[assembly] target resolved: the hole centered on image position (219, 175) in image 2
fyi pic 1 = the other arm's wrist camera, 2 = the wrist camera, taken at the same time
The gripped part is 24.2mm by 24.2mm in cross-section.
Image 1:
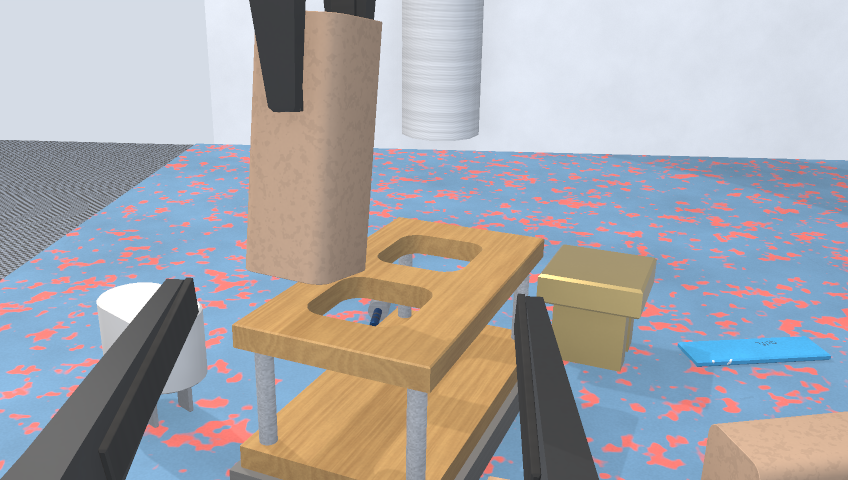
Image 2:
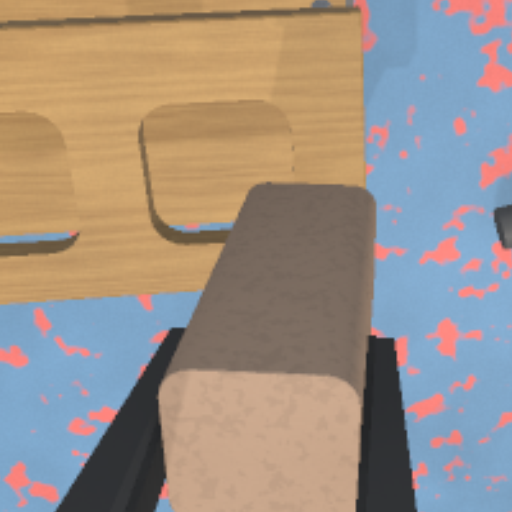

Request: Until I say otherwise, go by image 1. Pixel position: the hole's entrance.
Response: (371, 300)
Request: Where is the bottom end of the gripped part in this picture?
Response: (306, 268)
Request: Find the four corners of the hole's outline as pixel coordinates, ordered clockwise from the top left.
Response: (297, 310), (349, 274), (439, 290), (396, 330)
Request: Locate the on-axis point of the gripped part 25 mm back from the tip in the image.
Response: (312, 171)
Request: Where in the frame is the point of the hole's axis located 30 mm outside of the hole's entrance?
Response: (370, 194)
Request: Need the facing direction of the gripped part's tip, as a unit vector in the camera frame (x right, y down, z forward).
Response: [-0.08, 0.98, 0.20]
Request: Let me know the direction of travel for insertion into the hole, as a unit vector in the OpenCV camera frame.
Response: [-0.02, 0.94, 0.33]
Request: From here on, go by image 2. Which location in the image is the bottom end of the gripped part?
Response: (311, 244)
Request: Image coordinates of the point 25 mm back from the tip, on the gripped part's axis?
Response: (295, 308)
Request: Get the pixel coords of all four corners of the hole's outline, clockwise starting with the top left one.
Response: (133, 105), (289, 97), (298, 238), (154, 247)
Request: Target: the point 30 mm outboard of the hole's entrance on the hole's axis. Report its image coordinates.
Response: (211, 237)
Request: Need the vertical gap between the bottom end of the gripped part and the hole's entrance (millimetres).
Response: 13.4
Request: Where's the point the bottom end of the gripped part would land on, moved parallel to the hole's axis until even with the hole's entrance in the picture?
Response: (307, 216)
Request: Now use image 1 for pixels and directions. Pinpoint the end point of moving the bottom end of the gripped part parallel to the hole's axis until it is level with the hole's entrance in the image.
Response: (308, 316)
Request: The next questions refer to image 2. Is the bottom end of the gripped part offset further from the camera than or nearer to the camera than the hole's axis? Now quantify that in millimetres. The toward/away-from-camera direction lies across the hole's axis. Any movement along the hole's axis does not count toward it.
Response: 8.6 mm further
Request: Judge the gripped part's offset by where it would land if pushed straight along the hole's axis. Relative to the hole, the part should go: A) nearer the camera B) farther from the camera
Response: A
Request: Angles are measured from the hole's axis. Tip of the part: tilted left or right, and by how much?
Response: Right by 8.4°
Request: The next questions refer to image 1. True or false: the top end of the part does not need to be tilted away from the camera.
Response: True
